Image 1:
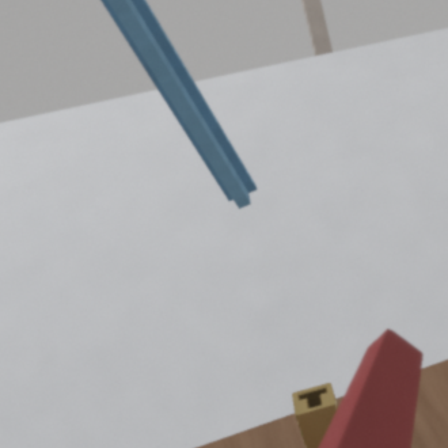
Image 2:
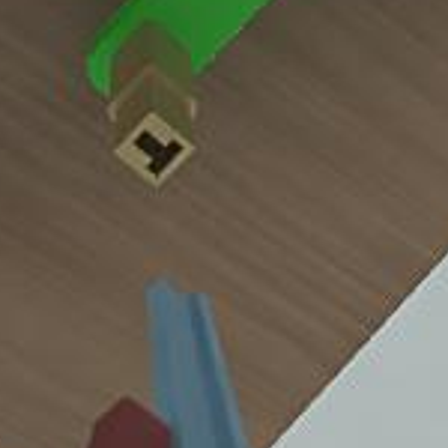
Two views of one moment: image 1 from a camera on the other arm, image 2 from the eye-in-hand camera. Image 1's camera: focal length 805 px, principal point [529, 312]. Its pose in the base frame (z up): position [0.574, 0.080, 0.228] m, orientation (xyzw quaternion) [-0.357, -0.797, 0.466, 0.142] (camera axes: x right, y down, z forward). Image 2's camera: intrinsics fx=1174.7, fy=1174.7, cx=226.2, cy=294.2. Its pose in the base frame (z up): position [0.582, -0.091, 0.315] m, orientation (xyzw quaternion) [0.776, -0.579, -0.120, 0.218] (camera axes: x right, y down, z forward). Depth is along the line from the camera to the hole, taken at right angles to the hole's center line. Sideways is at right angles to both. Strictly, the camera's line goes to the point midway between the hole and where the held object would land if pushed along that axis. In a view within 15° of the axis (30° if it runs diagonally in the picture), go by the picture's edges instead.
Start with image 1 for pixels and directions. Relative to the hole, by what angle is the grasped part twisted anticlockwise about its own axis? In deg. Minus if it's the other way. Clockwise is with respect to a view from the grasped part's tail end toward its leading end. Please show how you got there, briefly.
Across its leading end, its midline runs from [229, 204] to [258, 193]
Matched to the hole, that would run from [229, 205] to [257, 192]
So it's rolled about 1° clockwise
Final answer: -1
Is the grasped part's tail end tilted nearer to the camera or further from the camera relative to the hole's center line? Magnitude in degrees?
Nearer, 9 deg
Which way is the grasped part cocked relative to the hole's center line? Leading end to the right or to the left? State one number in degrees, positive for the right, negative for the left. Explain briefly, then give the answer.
Leading end at [243, 198]
50 mm back along its center line: [135, 24]
If it were straight, that would be at [181, 3]
The difference has a component of 49.3 px to the left
At about 4.63 px/mm, that's 49.3 / 4.63 = 10.6 mm
Its tail end leans asin(10.6 / 50) = 12° that way, so its leading end points to the right
Final answer: 12
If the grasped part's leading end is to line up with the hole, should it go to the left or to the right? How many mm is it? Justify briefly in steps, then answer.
Leading end at [243, 198], hole at [313, 398]
Gap along the axis ≈ 67.5 mm
Pushed straight in, it lands at [307, 398]
Its miss has a component of 5.7 px to the left
Scale that way ≈ 3.35 px/mm
Offset = 5.7 / 3.35 = 1.7 mm
Final answer: Right, 1.7 mm
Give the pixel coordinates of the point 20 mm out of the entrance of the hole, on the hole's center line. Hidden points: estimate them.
[296, 345]
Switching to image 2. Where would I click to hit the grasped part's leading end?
[171, 300]
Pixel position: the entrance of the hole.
[154, 150]
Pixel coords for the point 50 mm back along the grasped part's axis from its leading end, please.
[186, 398]
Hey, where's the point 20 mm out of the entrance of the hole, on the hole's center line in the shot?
[155, 187]
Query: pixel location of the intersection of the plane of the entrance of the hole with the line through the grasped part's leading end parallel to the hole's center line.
[163, 147]
